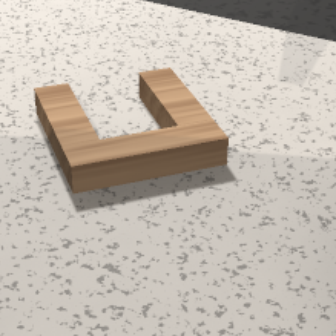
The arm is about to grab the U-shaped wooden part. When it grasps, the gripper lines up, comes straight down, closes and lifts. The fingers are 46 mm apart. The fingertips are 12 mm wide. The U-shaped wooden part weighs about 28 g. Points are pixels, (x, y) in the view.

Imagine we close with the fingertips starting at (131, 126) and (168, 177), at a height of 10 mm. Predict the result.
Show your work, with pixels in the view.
Way in: clear.
The fingers overlap it by 4 mm from their tips.
Width at the pads: 17 mm
Once gripped, the pads press on it head-on.
Weight: about 28 g
Center of mass: (129, 130), 24 mm horizontally from the middle of where it's gripped
The pads can hold that.
Answer: It's held firmly, and lifts cleanly.
